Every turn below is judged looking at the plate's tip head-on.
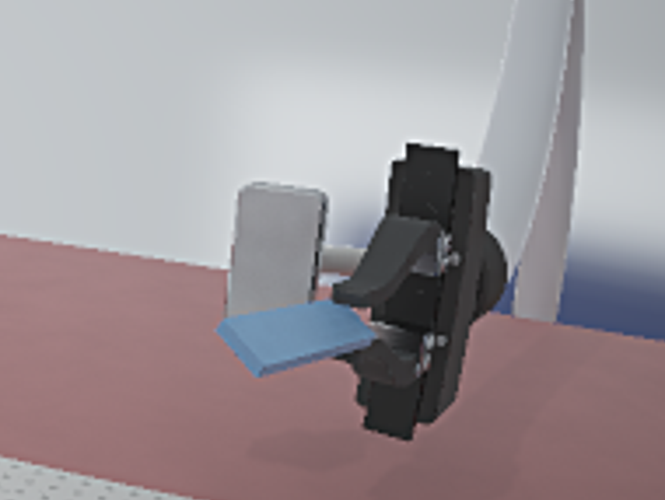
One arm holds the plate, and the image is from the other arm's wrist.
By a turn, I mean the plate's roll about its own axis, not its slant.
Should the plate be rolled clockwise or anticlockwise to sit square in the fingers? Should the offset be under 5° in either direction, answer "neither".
anticlockwise

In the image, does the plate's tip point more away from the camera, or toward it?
toward
